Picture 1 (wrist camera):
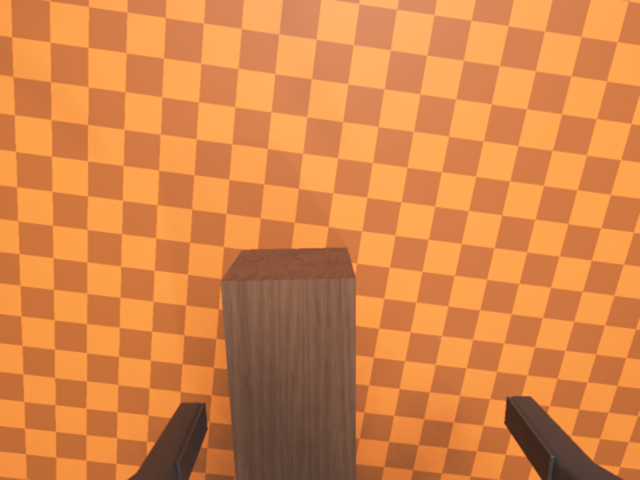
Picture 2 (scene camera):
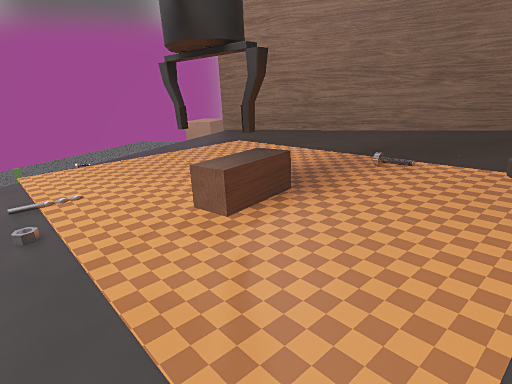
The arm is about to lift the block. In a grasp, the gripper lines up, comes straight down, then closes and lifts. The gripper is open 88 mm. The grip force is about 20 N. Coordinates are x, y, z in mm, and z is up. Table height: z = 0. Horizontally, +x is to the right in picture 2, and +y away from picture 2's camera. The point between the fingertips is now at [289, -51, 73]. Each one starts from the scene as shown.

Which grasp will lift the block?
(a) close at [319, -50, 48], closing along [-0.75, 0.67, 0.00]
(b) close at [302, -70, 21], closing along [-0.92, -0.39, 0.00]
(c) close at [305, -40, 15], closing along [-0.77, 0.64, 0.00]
(c)

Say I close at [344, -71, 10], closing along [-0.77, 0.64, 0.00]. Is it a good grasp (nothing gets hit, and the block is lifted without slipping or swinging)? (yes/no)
no

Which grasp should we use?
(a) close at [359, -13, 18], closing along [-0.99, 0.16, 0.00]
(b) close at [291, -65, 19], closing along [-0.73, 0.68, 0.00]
(b)

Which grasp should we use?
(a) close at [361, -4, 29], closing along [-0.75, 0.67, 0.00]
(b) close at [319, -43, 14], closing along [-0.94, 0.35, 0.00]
(b)

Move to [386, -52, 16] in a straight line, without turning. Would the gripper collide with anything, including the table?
Yes.
